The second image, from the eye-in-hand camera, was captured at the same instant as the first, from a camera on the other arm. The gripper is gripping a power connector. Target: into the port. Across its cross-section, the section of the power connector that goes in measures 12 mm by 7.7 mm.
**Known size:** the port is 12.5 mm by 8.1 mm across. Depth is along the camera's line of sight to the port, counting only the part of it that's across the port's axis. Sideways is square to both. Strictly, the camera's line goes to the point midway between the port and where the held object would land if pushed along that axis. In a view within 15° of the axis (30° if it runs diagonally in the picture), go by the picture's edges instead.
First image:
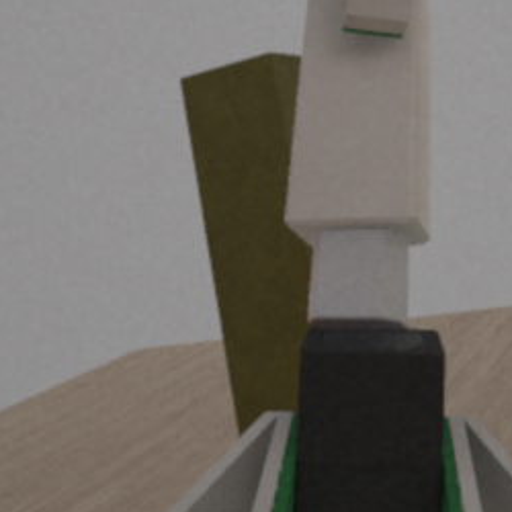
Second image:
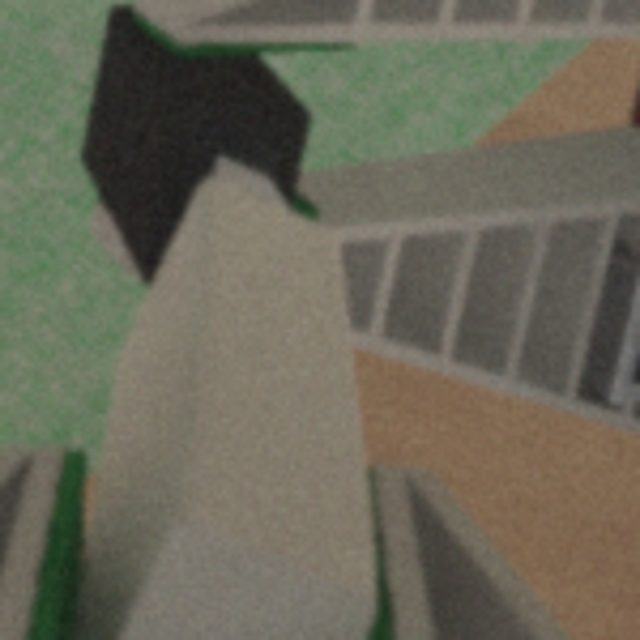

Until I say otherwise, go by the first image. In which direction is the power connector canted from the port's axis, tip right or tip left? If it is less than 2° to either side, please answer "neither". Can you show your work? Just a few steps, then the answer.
Tip at (354, 324)
30 mm back along its center line: (365, 108)
If it were straight, that would be at (363, 87)
The difference has a component of 2.5 px right
At about 7.19 px/mm, that's 2.5 / 7.19 = 0.3 mm
Its rear end leans asin(0.3 / 30) = 1° that way, so its tip points left
Final answer: neither

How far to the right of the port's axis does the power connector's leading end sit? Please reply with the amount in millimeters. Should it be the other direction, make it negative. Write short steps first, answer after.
Tip at (354, 324), port at (373, 339)
Gap along the axis ≈ 1.8 mm
Pushed straight in, it lands at (354, 339)
Its miss has a component of 18.9 px left
Scale that way ≈ 7.96 px/mm
Offset = 18.9 / 7.96 = 2.4 mm
Final answer: -2.4

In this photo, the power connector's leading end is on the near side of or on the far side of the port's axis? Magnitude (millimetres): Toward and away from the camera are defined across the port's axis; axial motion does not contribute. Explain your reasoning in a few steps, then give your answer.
The first image: tip at (354, 324), port at (373, 339)
The second image: tip at (230, 233), port at (228, 197)
Let g be the gap along the axis, d the offset away from the first image's camera, and s the offset to the right in the first image
s ≈ -2.4 mm
In the first image it looks 1.8 mm out along the axis: 0.97 g + 0.23 d = 1.8
In the second image it looks -1.5 mm across the axis (right is positive): -0.74 d + 0.67 s = -1.5
Solving: g = 1.9 mm, d = -0.1 mm
Final answer: 0.1 mm to the near side

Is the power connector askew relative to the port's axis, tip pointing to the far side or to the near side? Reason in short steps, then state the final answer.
If it were straight, the power connector would be seen about 78° from end-on
It's seen about 98° from end-on
Its rear end leans 98 - 78 = 20° to the far side, so its tip points to the near side
Final answer: Near side

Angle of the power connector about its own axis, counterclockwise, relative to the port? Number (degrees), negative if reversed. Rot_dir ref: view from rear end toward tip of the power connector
-13

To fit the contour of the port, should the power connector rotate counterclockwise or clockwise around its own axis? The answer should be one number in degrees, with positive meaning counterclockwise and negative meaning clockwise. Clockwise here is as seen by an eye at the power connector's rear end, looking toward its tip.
+13
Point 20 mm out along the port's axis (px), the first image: (378, 178)
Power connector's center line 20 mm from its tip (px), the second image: (226, 357)
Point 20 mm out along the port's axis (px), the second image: (315, 325)
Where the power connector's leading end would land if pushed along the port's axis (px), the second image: (223, 222)

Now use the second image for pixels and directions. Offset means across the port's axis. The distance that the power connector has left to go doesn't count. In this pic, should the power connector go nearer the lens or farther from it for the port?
Nearer

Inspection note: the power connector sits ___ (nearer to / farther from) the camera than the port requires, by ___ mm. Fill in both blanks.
Farther from, 1.8 mm
